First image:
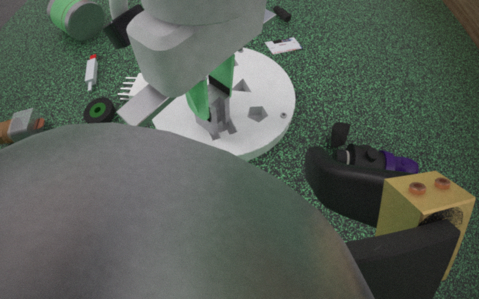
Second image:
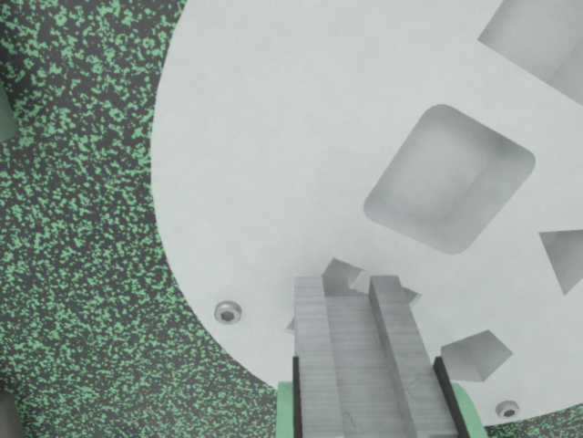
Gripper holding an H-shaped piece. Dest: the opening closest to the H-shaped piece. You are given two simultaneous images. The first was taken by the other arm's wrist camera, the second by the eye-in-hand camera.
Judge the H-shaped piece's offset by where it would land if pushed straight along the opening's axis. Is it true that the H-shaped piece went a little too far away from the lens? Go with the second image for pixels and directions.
No
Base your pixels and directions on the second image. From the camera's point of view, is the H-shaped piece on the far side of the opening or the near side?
The near side
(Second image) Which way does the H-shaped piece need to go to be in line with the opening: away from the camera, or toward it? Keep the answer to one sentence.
It needs to go away from the camera.
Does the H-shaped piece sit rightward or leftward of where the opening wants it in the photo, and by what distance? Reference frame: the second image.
Leftward, 2.0 mm
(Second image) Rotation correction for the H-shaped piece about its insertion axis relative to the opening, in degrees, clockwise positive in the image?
+27
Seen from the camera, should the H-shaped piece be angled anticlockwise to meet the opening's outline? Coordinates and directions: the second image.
No
